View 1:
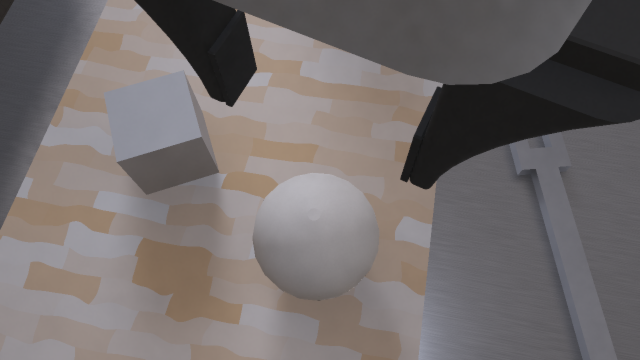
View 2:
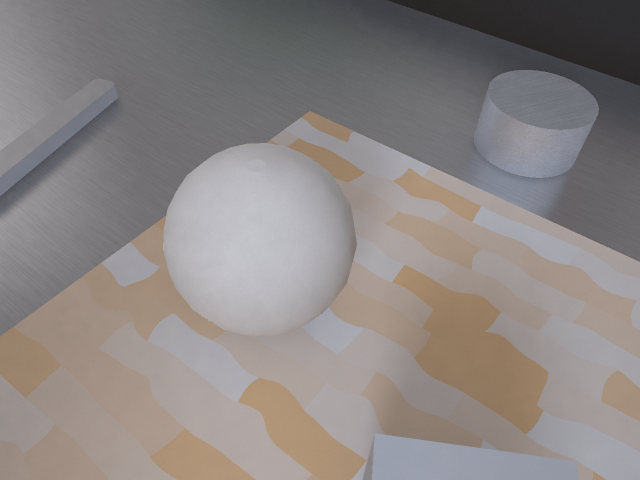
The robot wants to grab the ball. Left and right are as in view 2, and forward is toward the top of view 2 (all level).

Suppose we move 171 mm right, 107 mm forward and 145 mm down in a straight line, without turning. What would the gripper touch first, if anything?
Nothing
